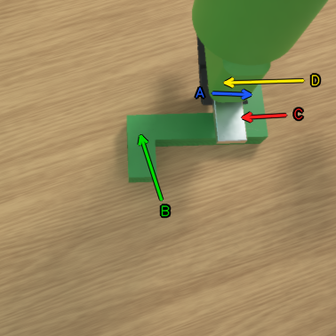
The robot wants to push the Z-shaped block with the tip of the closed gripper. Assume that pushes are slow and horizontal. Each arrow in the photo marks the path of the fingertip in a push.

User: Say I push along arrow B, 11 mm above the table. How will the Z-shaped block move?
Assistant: It slides, and turns clockwise by about 30° (seen from above).
